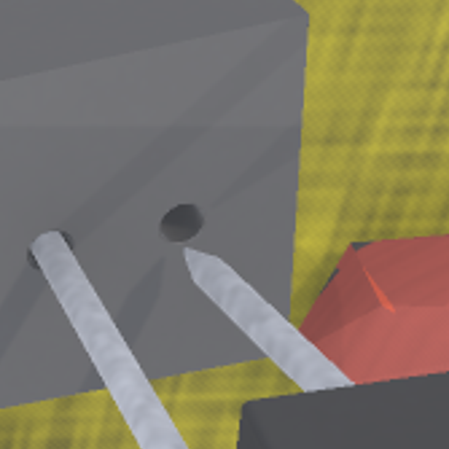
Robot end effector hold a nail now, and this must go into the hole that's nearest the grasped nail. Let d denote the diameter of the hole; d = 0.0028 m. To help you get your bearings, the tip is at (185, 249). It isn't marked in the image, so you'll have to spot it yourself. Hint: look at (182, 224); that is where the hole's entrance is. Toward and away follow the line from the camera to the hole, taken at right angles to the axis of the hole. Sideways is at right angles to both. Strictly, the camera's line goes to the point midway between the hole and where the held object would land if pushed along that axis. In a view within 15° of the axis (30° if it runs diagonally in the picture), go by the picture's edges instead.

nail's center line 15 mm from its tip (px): (310, 370)
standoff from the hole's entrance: 1.6 mm
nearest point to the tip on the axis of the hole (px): (191, 236)
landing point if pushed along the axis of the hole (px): (176, 237)
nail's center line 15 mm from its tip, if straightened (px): (277, 378)

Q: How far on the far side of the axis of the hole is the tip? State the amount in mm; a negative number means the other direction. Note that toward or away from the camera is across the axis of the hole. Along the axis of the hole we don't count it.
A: 0.6

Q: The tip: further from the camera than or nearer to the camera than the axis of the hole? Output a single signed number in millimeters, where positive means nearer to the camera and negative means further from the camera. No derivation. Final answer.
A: -0.6

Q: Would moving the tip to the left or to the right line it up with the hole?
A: right

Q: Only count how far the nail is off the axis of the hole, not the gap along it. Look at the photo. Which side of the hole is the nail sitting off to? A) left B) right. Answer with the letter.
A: A

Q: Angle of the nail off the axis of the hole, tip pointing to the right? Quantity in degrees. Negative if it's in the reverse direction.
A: -6
